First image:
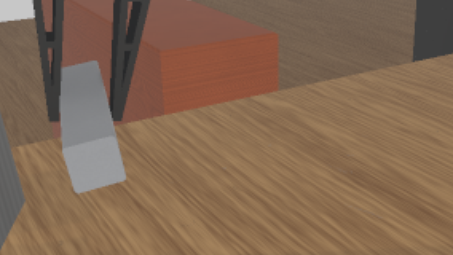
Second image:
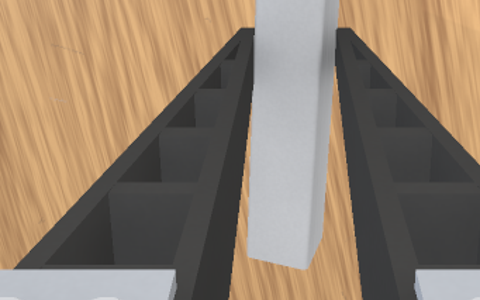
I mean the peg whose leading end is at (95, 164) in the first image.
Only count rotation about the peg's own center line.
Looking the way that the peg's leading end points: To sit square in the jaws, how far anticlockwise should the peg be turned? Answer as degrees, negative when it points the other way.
16.7
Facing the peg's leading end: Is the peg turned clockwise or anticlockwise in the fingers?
anticlockwise
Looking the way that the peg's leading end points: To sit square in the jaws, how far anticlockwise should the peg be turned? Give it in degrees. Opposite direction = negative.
16.7
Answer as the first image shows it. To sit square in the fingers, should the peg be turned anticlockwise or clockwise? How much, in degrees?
clockwise, 16.7 degrees
